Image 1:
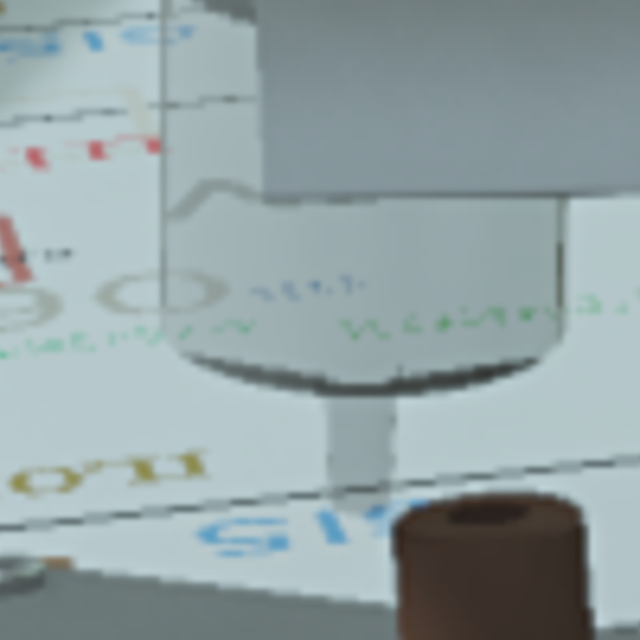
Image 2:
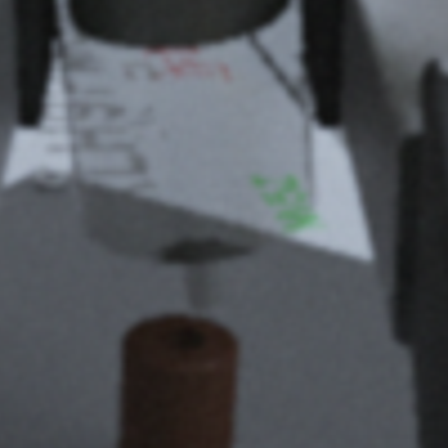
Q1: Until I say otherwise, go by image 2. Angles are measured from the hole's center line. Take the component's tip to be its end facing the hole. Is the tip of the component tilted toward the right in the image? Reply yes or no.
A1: yes
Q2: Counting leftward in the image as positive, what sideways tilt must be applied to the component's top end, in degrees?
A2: -7.0°
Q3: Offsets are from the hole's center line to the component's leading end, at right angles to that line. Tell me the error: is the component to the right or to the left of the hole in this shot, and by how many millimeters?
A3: To the right, 2 millimeters
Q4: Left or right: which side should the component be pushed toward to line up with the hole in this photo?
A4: left
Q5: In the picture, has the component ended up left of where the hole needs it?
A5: No
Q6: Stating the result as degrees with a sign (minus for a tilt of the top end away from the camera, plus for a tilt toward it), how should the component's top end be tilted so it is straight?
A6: -6.0°
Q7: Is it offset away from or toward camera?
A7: Away
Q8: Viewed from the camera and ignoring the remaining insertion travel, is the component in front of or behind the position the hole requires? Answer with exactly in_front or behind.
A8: behind
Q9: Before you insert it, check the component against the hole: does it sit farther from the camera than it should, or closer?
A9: Farther
